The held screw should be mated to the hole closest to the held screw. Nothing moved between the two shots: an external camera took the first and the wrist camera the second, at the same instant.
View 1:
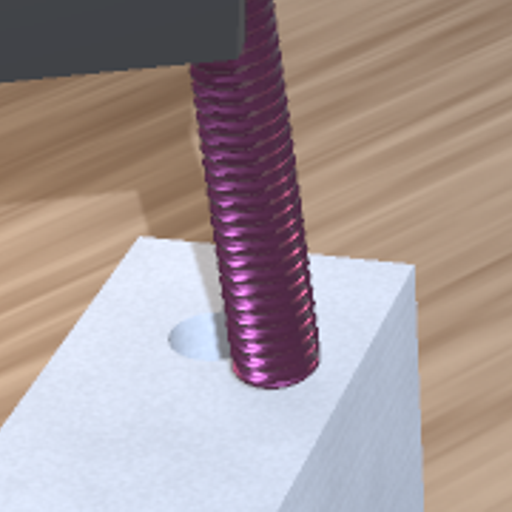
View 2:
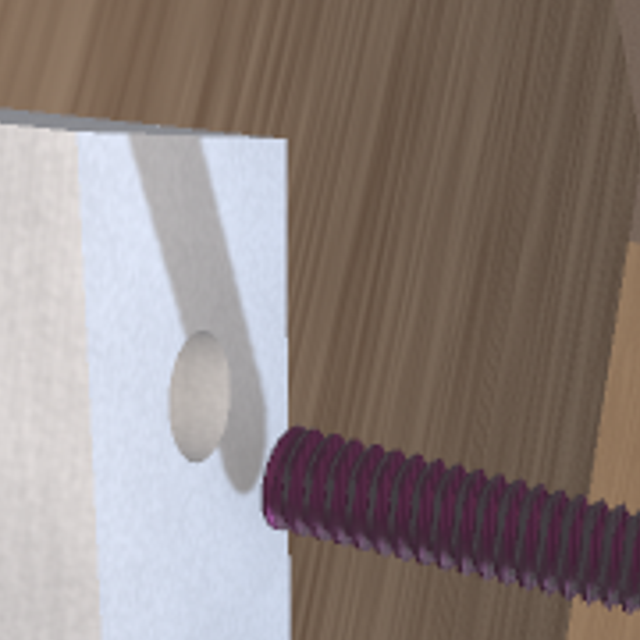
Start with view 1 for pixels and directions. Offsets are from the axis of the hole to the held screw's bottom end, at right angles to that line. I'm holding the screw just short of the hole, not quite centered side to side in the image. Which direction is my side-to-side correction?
Leftward.

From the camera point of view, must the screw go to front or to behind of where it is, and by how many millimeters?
To behind, 12 mm

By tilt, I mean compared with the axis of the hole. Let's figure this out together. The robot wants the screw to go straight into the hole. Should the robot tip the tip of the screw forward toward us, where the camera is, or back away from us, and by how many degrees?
Forward toward us, 7 degrees.

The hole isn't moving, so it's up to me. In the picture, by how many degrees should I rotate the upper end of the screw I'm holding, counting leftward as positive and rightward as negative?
-4°
